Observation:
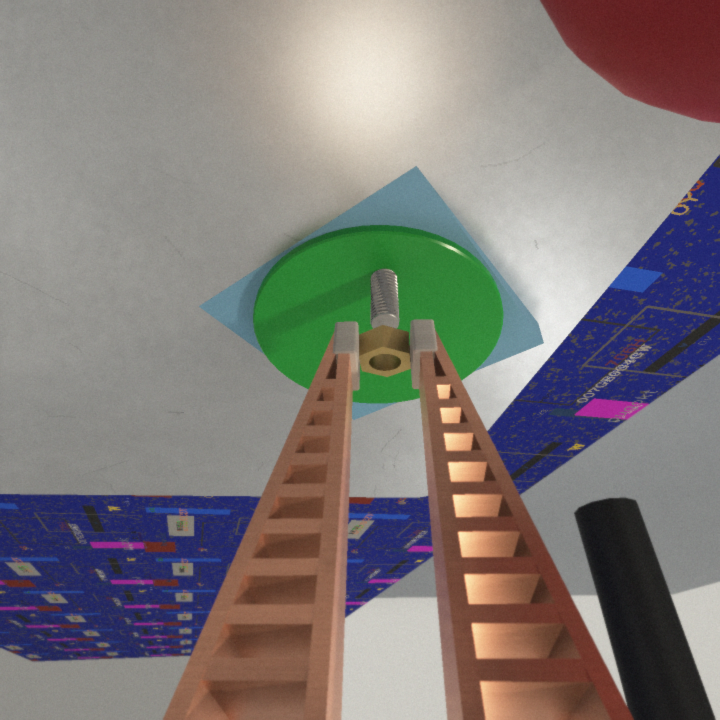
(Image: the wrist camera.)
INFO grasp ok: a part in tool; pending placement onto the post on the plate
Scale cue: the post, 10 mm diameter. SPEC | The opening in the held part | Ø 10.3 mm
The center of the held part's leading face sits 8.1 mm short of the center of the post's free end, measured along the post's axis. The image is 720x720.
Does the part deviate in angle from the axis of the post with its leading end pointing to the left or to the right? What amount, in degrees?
1° right
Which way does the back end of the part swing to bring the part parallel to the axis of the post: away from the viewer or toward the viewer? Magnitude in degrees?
7° toward
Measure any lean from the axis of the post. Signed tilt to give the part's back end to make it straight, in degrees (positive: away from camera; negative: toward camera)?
-7°
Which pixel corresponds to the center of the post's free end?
[385, 323]
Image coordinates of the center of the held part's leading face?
[384, 340]
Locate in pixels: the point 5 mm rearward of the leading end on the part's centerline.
[385, 353]
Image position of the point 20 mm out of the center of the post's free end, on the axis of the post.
[386, 370]
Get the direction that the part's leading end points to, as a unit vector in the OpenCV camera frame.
[0.02, -0.85, 0.53]
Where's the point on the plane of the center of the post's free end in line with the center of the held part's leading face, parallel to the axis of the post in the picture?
[384, 322]
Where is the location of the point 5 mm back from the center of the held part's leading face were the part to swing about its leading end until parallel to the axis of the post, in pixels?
[385, 352]
